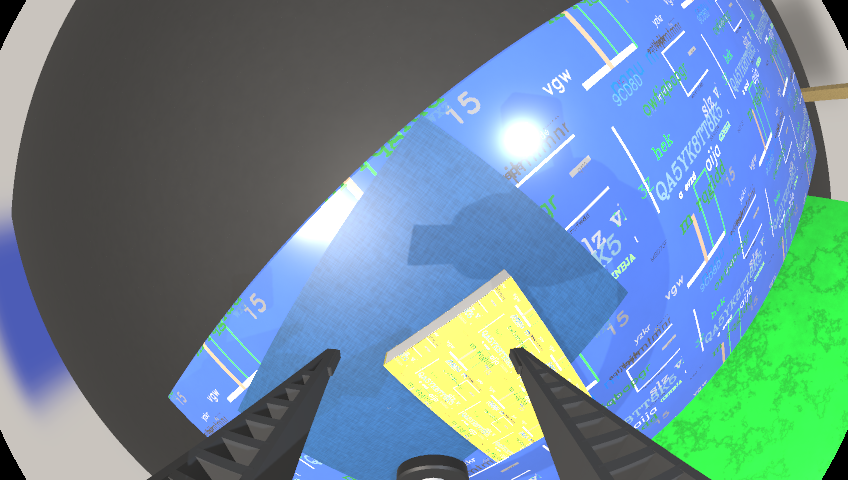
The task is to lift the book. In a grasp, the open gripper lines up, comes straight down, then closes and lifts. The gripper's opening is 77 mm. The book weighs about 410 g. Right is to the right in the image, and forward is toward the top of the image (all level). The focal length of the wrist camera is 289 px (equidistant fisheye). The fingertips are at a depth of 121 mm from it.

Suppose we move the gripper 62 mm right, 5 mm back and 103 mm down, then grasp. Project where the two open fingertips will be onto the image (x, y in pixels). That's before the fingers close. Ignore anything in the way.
[454, 288] and [545, 284]

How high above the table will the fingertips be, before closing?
11 mm

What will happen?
It slips out as the fingers close.

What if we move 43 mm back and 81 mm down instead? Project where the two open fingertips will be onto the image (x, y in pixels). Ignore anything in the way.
[374, 344] and [474, 343]
